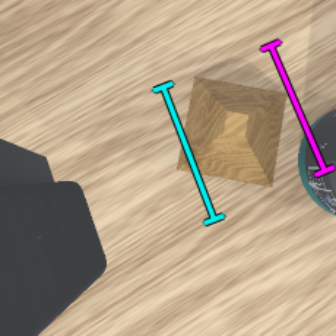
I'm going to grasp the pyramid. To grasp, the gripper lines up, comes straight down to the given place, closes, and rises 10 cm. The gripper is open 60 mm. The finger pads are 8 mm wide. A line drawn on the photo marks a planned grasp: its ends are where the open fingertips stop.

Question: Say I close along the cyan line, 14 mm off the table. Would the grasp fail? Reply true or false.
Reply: true
